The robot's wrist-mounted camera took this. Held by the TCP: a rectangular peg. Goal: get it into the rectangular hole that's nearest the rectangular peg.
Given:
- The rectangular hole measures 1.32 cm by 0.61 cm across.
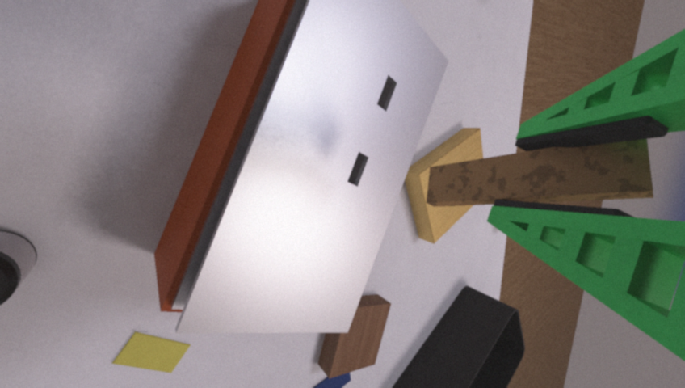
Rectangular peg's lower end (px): (431, 186)
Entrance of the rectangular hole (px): (358, 169)
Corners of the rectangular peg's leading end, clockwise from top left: (429, 166), (437, 171), (433, 206), (426, 202)
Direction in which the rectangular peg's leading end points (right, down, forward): [-0.67, 0.07, 0.74]

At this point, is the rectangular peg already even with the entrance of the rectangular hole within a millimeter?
No
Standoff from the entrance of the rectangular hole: 35.7 mm
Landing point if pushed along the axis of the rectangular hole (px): (359, 172)
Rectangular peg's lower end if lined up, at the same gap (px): (431, 182)

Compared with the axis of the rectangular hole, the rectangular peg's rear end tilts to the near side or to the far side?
Far side

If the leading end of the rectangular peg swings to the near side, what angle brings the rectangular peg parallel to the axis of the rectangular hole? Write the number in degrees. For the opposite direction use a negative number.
-4.1

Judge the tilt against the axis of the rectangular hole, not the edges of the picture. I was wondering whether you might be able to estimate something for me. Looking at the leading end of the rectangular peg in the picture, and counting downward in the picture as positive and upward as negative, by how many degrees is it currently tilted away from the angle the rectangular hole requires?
+15.3°

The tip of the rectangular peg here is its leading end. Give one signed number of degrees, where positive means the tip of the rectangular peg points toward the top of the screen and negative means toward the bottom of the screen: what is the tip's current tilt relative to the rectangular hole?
-15.3

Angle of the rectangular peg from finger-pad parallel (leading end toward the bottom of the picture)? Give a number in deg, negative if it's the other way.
15.8

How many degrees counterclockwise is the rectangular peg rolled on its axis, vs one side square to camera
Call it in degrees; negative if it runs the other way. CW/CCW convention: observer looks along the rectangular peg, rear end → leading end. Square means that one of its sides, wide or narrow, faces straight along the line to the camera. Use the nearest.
-21.7
